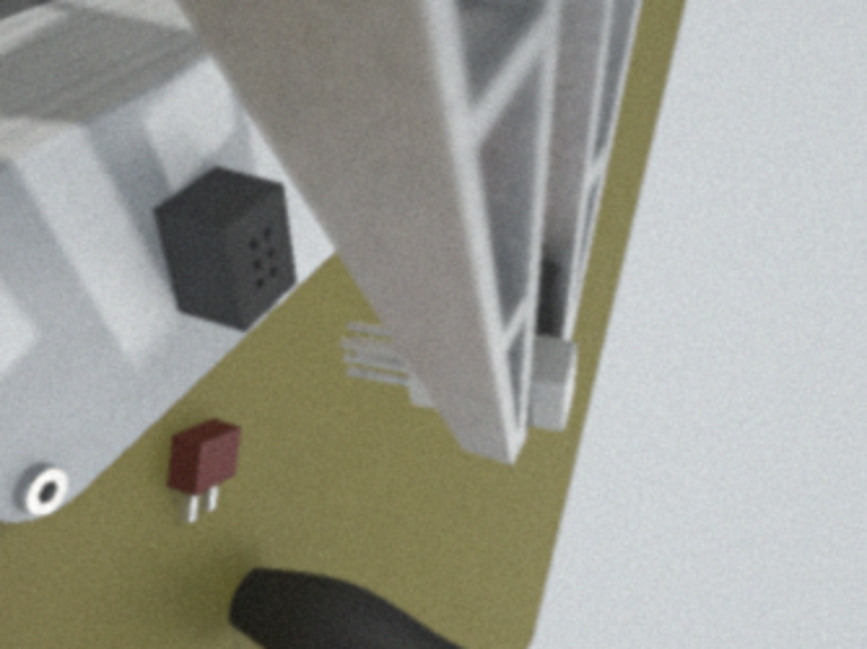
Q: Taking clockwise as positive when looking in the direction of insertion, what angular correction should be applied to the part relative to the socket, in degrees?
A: 12°

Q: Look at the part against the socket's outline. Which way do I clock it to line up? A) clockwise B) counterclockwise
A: A

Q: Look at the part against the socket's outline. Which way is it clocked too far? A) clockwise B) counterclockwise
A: B

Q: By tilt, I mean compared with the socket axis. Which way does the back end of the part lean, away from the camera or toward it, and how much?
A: Away from the camera, 7 degrees.

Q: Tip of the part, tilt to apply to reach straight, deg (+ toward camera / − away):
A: -7°

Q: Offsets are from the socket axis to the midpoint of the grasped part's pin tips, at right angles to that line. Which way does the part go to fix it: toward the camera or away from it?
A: Toward the camera, 4.2 mm.

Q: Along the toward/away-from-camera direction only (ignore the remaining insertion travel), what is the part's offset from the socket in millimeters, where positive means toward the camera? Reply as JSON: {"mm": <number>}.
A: {"mm": -4.2}

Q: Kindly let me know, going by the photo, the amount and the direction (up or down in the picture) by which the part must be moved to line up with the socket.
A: Up, 7.0 mm

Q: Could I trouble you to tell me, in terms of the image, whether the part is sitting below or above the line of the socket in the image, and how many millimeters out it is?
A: Below, 7.0 mm

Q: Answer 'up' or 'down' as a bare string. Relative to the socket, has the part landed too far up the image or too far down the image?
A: down

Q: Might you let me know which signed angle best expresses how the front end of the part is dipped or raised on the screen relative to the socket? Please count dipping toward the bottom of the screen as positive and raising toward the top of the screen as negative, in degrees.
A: +7°
